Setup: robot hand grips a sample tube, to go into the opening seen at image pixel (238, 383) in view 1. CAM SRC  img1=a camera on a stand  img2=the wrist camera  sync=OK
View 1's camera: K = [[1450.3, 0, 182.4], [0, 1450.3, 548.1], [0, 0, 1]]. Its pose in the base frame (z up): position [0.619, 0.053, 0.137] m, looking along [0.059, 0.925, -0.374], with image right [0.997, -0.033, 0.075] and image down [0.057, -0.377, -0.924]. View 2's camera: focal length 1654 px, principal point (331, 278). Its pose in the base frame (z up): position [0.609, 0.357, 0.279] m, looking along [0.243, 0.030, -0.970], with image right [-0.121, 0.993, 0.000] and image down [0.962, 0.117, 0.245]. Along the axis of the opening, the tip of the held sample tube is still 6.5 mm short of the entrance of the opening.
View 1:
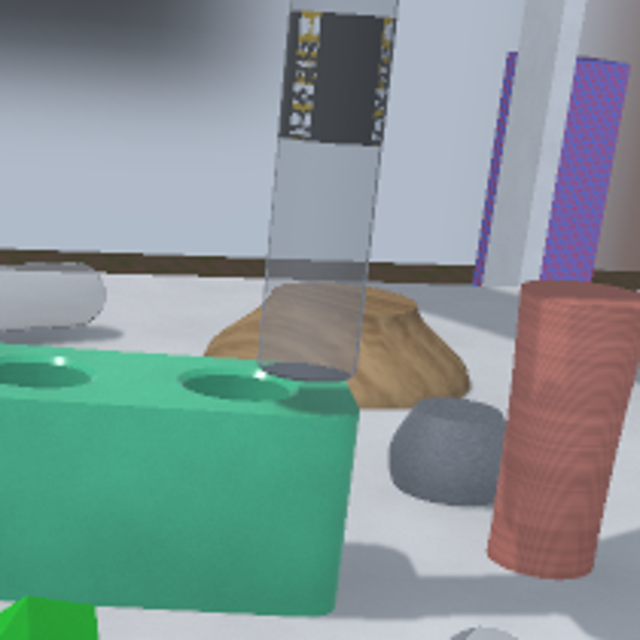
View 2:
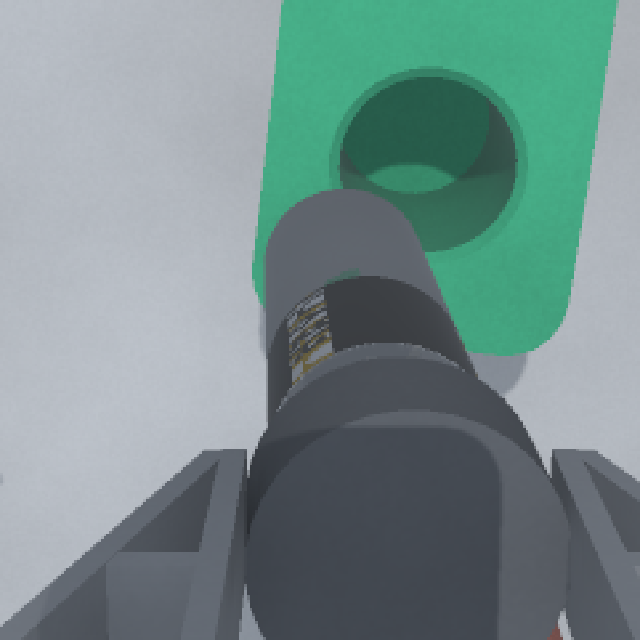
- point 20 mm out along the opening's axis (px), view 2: (437, 194)
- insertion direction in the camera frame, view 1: [-0.08, 0.92, 0.37]
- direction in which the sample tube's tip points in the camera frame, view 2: [-0.05, -0.25, 0.97]

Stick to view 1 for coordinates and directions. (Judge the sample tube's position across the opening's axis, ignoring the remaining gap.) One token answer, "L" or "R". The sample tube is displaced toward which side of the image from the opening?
R

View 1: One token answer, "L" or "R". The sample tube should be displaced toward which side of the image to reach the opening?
L
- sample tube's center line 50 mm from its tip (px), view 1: (330, 140)
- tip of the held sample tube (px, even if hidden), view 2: (342, 264)
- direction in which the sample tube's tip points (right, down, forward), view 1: [-0.07, 0.94, 0.33]
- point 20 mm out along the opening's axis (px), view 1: (245, 298)
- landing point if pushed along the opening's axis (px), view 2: (342, 253)

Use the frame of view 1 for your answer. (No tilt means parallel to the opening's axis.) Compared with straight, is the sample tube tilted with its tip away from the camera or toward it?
It's tilted with its tip toward the camera.
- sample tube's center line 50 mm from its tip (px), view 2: (366, 373)
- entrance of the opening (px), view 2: (428, 167)
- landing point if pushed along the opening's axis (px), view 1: (303, 400)

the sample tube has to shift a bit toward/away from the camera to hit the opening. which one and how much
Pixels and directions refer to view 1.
away, 8.9 mm

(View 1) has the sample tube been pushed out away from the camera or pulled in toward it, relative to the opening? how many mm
pulled in toward the camera, 8.9 mm
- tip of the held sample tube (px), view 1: (306, 372)

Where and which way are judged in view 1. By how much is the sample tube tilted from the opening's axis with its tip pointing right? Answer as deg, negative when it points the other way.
0.4
